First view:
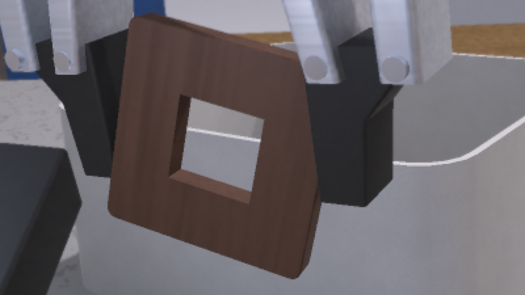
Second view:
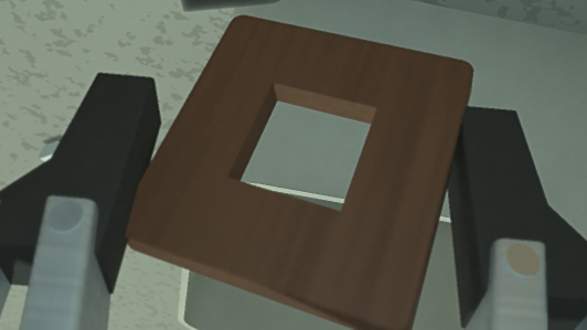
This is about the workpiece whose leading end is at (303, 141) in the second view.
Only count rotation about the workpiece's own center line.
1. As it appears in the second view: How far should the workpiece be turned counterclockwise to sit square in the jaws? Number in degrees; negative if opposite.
16
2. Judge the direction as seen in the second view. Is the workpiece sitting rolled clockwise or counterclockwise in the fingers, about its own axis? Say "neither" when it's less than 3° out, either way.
Clockwise
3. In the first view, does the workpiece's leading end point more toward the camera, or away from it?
Toward
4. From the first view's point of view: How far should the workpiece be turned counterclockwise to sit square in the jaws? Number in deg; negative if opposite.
16
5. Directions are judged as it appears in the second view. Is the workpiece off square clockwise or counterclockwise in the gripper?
Clockwise
